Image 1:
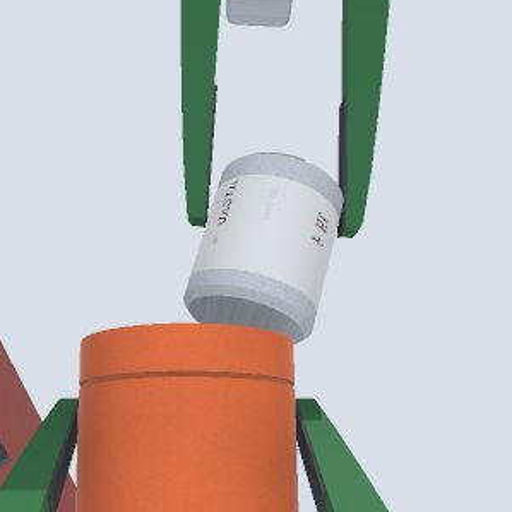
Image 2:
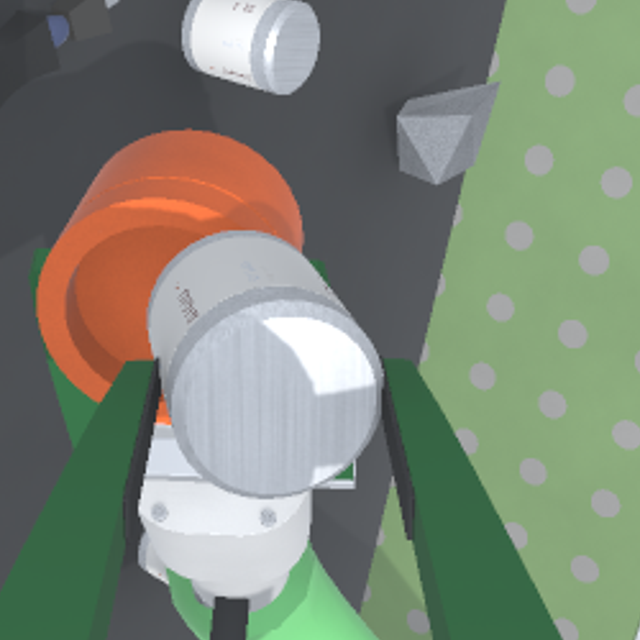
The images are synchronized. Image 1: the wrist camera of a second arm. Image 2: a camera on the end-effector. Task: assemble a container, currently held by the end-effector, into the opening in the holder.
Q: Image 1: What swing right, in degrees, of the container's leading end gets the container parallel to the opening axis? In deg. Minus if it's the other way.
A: +15.6
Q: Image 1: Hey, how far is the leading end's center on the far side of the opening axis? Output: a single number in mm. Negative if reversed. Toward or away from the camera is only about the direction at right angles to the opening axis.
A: +6.7
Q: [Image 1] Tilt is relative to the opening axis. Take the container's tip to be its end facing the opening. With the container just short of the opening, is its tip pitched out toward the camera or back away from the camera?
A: Out toward the camera
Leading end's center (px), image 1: (245, 322)
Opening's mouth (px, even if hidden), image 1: (186, 345)
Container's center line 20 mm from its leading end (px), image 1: (263, 256)
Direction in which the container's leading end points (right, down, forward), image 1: [-0.27, 0.91, -0.32]
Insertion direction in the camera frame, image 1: [0.00, 0.98, -0.20]
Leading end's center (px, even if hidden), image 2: (235, 312)
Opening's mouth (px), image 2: (165, 317)
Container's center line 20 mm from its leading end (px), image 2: (255, 352)
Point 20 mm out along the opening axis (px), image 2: (147, 370)
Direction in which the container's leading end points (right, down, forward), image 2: [-0.23, -0.32, 0.92]
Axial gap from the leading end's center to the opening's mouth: 7.2 mm
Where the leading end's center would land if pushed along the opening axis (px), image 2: (239, 295)
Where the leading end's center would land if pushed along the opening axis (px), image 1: (245, 349)
